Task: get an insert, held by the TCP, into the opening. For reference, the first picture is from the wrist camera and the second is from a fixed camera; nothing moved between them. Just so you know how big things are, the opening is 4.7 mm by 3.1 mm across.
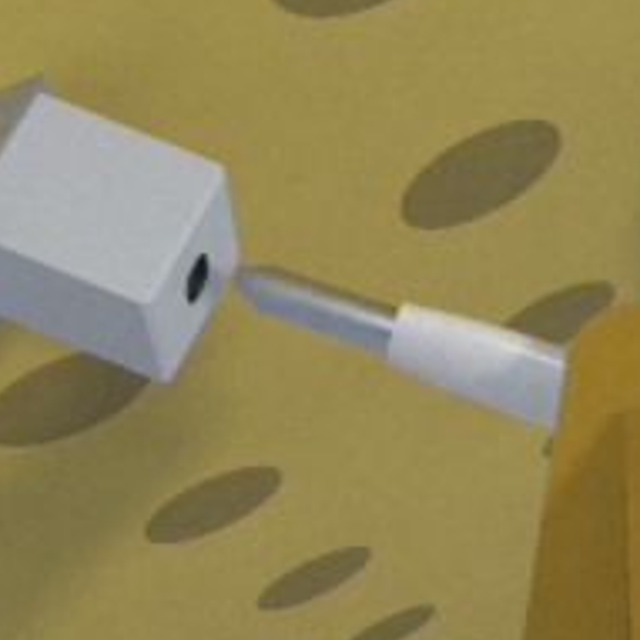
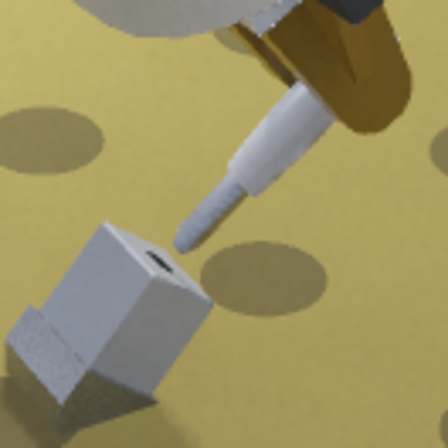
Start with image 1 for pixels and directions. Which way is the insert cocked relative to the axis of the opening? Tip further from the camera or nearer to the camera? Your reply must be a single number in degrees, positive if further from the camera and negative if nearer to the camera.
-7
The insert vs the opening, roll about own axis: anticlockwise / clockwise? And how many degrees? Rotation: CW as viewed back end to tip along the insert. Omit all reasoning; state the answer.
clockwise, 4 deg
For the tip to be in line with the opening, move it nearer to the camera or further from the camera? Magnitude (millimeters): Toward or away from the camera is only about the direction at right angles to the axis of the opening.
0 mm
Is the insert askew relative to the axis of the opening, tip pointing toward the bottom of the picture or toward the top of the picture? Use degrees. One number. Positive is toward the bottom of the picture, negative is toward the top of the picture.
+3
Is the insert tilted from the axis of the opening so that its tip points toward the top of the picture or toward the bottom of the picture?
down
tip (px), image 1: (235, 277)
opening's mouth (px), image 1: (197, 279)
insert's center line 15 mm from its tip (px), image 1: (446, 350)
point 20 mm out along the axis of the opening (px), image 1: (471, 391)
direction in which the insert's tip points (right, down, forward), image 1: [-0.95, -0.33, -0.02]
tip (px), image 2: (177, 249)
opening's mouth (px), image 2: (159, 261)
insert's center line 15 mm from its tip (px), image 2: (262, 159)
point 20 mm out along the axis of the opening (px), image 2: (256, 126)
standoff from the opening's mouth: 2 mm
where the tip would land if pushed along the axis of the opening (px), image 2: (166, 264)
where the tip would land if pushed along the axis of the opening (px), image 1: (205, 265)
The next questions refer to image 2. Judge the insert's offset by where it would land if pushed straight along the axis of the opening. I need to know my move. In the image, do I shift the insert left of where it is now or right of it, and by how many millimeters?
Left of it, 1 mm
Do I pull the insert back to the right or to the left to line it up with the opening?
left
